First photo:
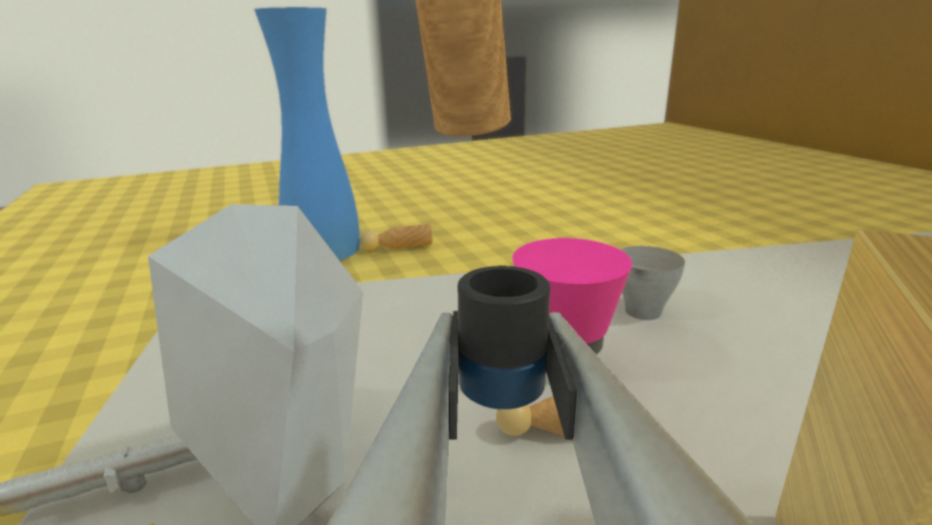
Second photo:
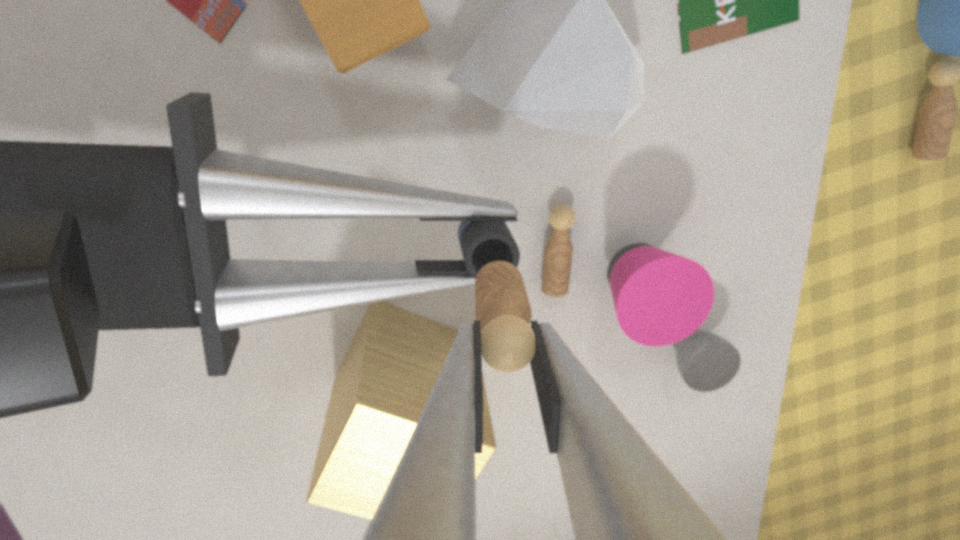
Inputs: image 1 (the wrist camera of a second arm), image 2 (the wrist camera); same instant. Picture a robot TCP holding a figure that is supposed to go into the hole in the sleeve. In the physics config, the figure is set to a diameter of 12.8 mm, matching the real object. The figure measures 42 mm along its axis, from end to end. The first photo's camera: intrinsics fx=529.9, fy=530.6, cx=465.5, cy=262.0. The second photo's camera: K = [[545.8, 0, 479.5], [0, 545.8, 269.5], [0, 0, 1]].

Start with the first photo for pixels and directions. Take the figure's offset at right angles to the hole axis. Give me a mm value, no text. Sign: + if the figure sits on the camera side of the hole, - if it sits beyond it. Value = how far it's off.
3.6
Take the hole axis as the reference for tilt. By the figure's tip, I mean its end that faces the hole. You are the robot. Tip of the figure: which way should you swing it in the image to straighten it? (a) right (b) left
b
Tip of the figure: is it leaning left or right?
Right.
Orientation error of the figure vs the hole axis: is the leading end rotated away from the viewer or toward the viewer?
away
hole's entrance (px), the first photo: (503, 282)
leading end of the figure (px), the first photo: (472, 125)
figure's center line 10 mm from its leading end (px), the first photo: (465, 63)
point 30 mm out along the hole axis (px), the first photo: (506, 124)
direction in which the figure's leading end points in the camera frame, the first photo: [0.12, 0.87, 0.48]
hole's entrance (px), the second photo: (492, 258)
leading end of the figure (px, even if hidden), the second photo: (499, 283)
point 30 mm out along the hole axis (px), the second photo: (509, 302)
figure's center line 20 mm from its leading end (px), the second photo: (503, 312)
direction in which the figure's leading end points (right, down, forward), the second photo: [-0.01, -0.31, 0.95]
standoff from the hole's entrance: 30.3 mm
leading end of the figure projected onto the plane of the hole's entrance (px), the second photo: (483, 241)
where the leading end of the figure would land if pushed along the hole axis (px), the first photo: (473, 289)
